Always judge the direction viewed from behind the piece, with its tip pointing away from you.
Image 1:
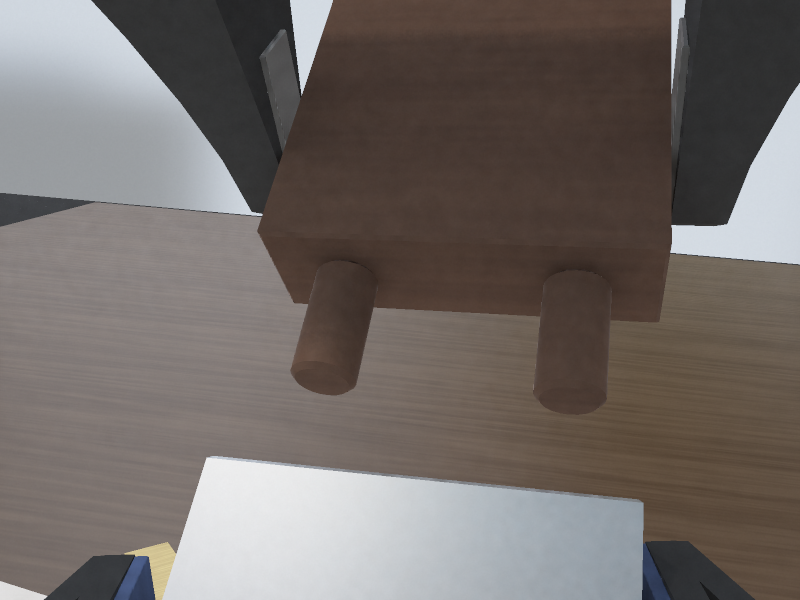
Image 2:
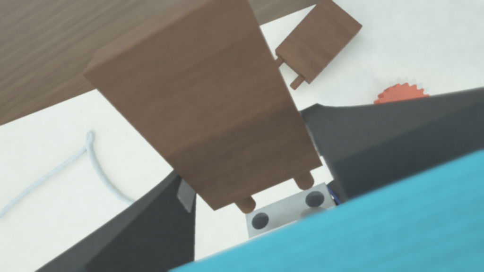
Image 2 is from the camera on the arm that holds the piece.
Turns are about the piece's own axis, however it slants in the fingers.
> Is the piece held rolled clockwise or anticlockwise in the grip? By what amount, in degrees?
0°
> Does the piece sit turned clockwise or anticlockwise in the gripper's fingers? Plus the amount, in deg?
0°
